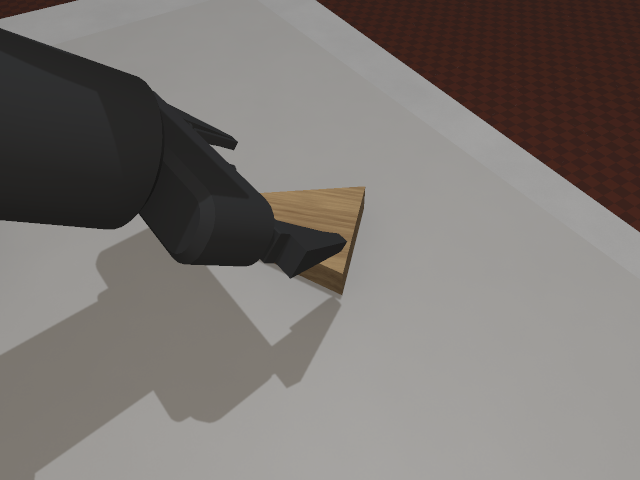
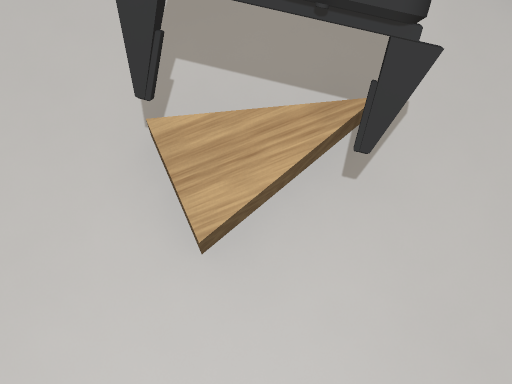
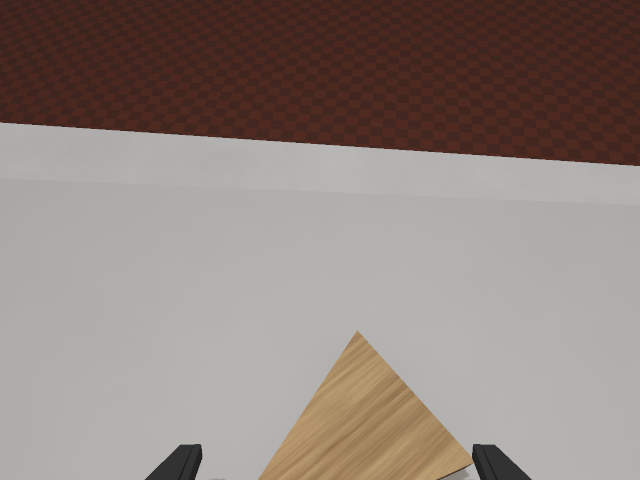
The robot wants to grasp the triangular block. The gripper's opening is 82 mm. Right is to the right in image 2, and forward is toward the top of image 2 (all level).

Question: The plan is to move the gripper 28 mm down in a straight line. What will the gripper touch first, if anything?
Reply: The triangular block
